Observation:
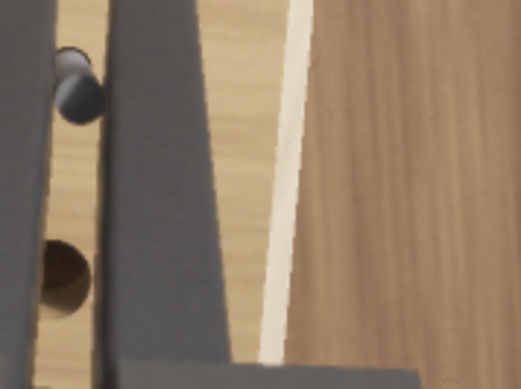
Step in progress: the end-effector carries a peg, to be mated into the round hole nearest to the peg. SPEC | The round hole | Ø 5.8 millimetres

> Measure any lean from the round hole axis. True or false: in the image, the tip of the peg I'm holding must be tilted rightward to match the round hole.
True

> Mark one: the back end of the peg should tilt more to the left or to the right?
left

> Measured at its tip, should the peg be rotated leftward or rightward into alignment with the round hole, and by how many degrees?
Rightward, 2.2°
